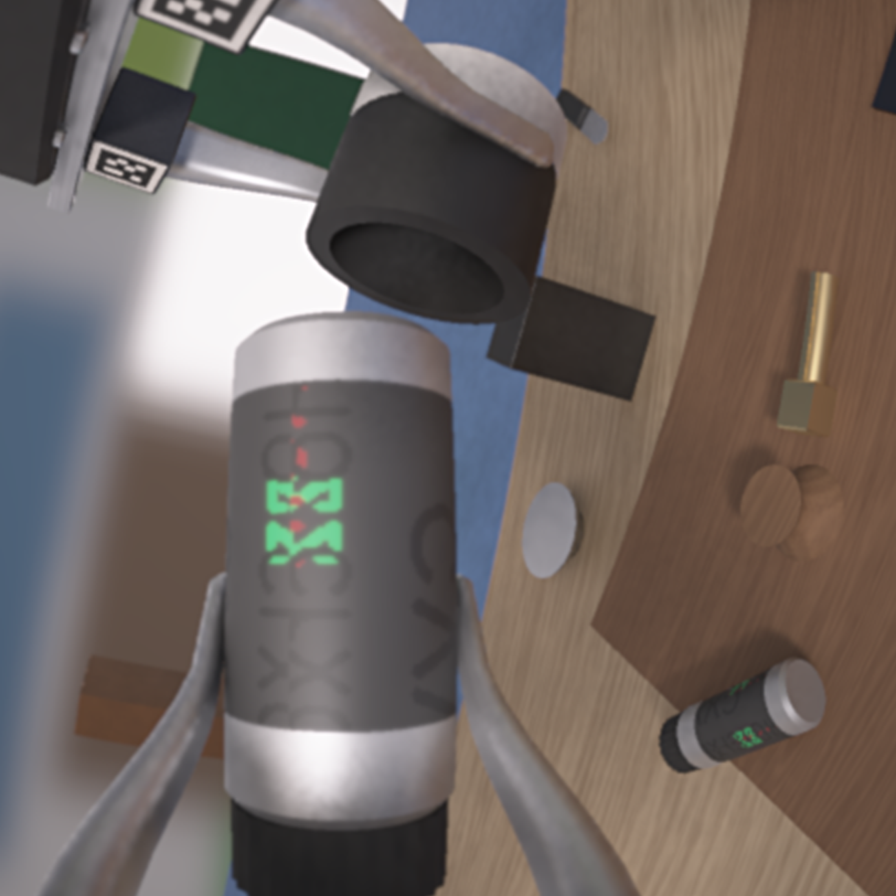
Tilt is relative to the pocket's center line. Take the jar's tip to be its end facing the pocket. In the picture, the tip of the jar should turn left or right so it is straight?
right

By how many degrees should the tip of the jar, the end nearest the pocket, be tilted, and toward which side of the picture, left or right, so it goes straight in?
18° to the right

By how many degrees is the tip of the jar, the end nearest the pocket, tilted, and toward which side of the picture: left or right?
18° to the left

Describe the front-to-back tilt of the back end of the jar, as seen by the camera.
Leaning toward the camera

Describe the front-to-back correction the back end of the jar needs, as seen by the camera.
Leaning away from the camera

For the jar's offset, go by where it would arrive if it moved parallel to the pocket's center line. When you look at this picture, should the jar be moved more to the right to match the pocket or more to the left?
right

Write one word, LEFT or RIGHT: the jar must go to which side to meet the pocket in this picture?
RIGHT

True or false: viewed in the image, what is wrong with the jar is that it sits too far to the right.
False

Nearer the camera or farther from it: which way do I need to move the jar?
Farther from it.

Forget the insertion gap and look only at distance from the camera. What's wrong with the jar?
Too close to the camera.
